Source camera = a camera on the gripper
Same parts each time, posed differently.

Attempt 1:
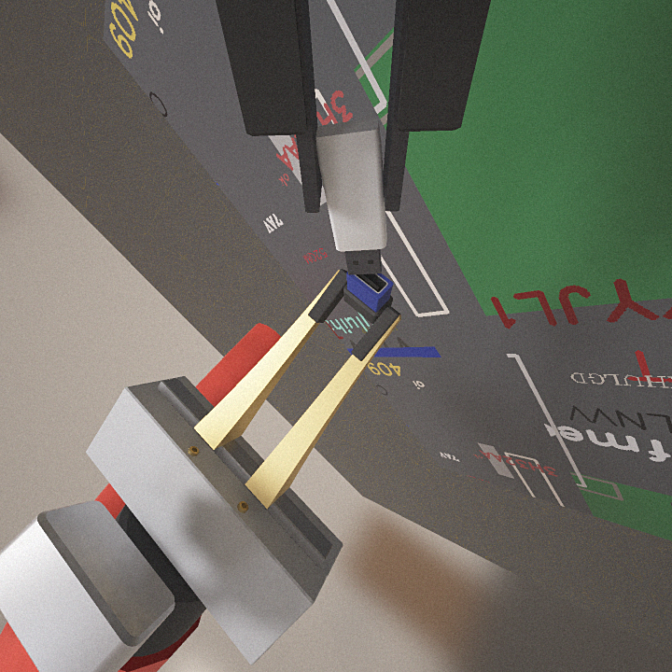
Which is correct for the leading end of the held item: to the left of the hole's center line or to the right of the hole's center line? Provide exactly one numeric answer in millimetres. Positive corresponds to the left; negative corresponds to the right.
2

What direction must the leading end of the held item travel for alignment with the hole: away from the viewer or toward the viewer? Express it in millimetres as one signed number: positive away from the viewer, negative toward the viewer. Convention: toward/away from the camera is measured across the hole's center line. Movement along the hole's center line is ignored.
-2

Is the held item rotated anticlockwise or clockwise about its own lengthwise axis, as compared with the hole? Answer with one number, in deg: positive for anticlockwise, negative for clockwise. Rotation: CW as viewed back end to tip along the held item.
38

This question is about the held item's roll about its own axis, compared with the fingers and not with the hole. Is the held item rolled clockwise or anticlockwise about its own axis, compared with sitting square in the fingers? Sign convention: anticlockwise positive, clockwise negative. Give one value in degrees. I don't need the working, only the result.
-5
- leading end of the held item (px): (365, 270)

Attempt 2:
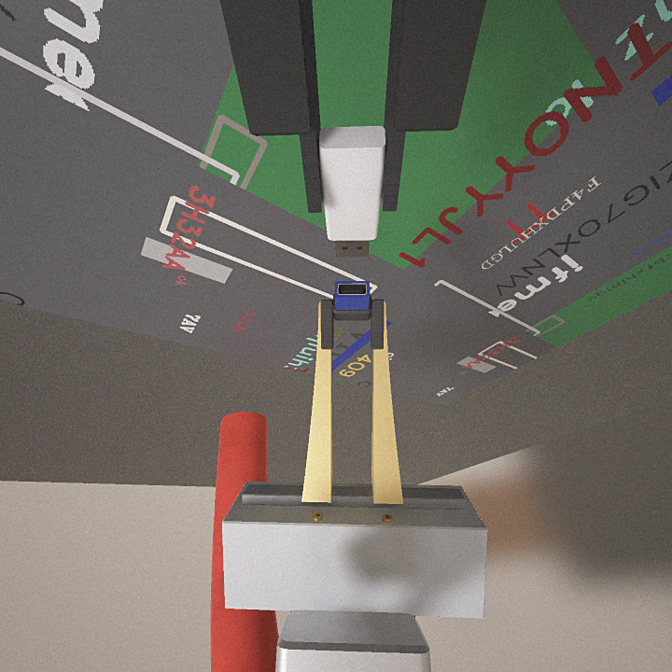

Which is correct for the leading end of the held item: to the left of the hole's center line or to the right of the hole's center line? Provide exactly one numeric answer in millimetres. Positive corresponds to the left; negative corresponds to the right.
0

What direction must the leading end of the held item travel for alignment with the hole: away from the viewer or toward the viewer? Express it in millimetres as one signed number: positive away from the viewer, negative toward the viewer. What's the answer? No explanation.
0

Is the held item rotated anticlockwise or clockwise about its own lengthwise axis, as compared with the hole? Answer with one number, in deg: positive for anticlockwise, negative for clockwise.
0

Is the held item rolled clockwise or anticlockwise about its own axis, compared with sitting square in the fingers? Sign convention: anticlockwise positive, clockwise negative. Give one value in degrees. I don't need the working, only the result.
0
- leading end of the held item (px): (352, 252)

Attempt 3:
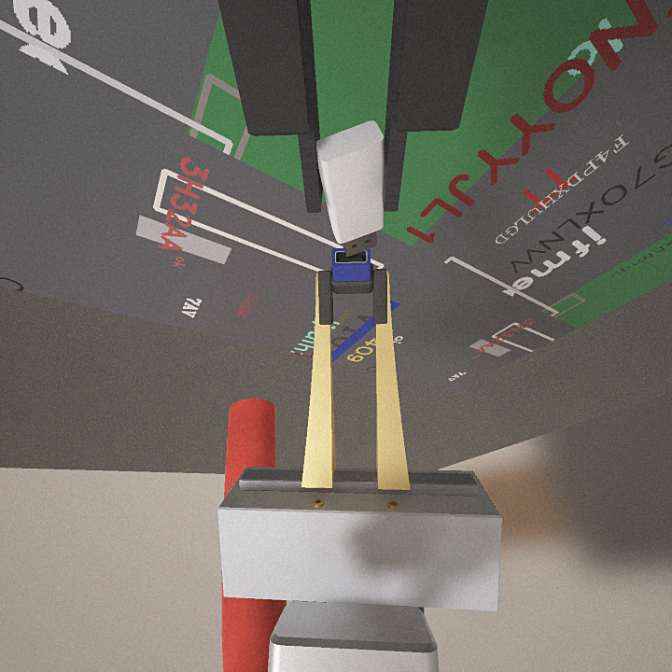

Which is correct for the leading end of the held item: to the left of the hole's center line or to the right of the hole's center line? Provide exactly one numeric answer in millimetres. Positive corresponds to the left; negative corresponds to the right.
-4

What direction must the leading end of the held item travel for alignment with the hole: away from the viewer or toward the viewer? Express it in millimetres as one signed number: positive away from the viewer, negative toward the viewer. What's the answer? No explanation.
3

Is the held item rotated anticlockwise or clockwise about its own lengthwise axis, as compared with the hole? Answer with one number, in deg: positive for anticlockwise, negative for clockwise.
20

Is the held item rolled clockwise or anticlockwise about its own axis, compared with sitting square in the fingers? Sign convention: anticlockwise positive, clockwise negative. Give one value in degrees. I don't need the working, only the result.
20
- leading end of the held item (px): (359, 247)

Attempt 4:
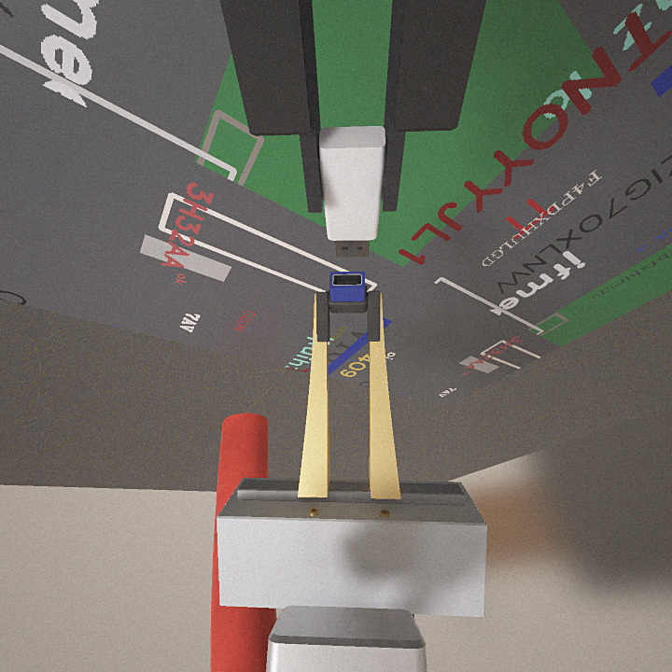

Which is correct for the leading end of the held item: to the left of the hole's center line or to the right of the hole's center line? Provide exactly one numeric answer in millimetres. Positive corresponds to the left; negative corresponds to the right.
-2

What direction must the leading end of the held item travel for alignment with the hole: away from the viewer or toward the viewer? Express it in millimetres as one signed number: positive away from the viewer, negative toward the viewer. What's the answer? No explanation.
4

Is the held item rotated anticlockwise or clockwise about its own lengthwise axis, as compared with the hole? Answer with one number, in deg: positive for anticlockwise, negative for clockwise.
0

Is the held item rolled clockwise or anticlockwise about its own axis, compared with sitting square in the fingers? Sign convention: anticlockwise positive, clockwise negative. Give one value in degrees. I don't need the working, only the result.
0
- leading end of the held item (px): (352, 252)

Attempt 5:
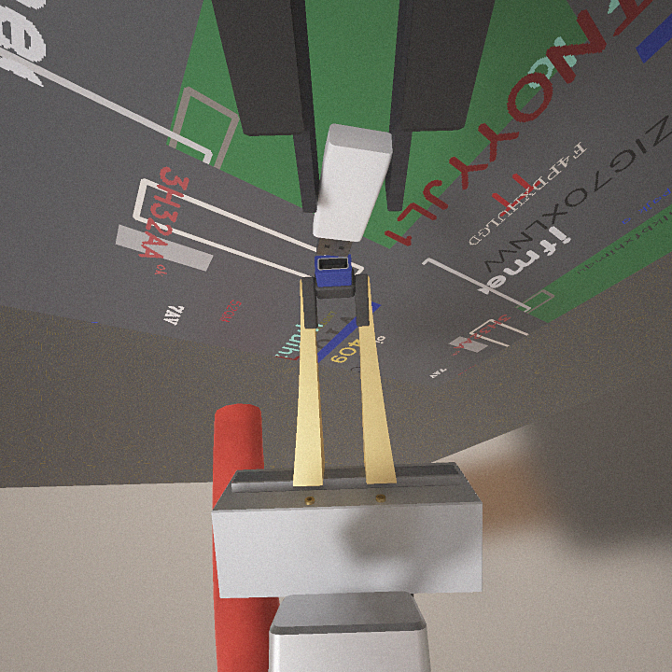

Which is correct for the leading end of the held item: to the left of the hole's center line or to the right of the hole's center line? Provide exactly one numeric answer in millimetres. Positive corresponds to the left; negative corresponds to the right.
0

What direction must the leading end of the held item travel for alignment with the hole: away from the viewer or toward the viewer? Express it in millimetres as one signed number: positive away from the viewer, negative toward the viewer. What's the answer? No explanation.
6

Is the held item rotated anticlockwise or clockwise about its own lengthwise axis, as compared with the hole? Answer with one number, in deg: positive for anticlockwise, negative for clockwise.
-3

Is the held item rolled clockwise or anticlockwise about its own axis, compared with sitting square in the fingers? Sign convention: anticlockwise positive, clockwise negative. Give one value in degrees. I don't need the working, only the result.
0
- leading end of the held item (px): (332, 250)

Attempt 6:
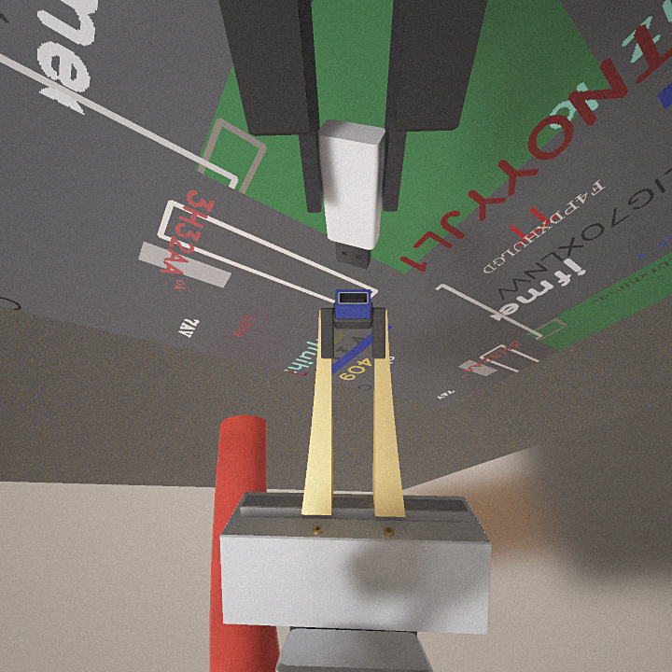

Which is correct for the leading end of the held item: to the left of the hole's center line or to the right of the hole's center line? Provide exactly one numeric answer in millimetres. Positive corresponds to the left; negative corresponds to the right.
0

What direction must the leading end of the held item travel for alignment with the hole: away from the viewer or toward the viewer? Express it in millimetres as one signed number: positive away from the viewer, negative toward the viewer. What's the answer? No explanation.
-1

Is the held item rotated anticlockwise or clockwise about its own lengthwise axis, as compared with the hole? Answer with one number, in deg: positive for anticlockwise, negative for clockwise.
-20

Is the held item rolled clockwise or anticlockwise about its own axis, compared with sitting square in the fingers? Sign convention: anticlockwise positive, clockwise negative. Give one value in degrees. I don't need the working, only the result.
-20
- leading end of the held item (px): (353, 261)

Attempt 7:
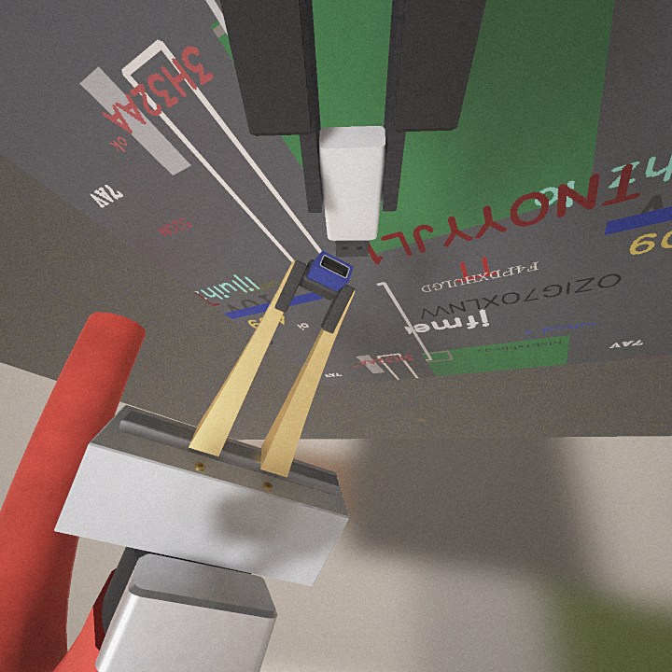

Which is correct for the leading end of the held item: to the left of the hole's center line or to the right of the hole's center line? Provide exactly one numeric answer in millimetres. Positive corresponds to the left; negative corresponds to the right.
1

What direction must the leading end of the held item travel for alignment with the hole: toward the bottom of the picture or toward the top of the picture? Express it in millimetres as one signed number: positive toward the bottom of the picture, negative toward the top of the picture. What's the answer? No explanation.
-3

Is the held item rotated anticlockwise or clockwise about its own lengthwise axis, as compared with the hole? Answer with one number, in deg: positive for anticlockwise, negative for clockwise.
17

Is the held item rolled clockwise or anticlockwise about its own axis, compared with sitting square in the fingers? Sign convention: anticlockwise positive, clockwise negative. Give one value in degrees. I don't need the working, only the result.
0
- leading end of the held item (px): (352, 252)

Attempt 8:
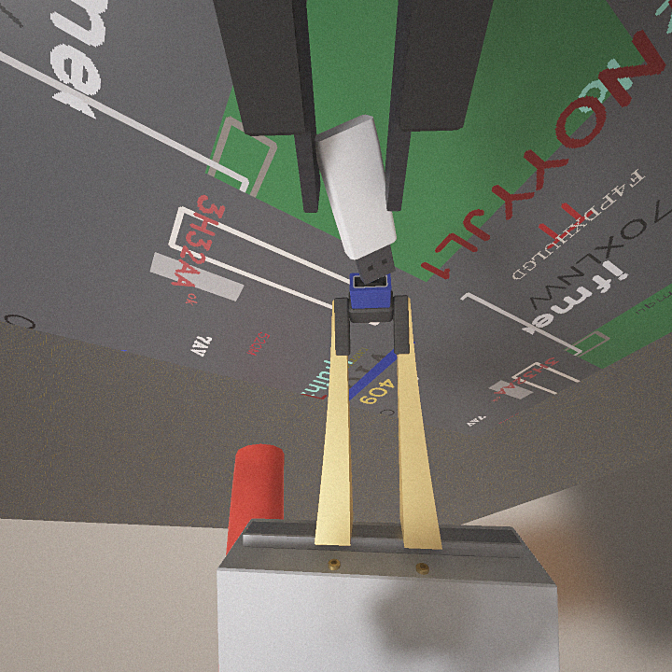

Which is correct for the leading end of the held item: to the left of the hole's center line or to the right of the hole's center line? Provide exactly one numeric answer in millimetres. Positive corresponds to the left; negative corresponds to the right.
-3

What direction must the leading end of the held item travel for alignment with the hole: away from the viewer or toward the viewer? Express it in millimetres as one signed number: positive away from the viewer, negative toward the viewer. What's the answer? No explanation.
5

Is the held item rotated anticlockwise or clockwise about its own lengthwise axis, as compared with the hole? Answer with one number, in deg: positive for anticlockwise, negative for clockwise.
25

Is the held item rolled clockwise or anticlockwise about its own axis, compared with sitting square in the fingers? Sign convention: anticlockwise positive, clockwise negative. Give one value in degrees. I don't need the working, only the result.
22
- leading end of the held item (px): (378, 275)
